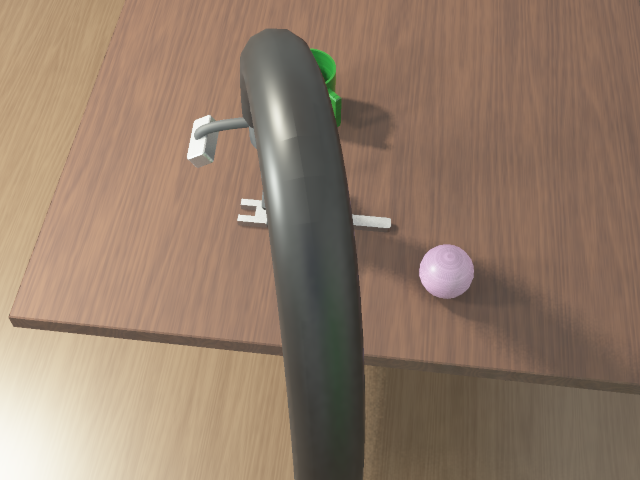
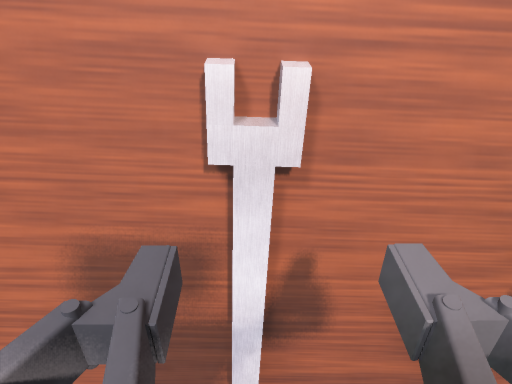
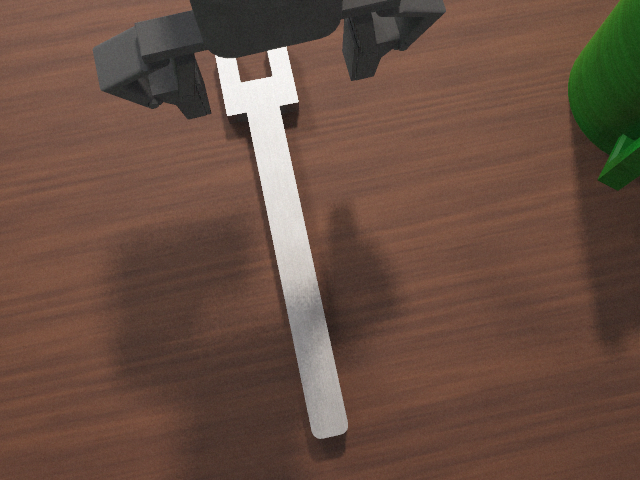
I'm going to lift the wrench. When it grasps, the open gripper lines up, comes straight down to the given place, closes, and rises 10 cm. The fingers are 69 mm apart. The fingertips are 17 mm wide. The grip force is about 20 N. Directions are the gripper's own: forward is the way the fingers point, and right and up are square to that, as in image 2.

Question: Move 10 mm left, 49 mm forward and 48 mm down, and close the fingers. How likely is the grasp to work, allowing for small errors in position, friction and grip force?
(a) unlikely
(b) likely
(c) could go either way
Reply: c

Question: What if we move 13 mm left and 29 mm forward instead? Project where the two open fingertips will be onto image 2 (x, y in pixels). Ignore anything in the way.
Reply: (160, 215) and (329, 214)

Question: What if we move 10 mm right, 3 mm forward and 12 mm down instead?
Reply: (212, 282) and (399, 280)
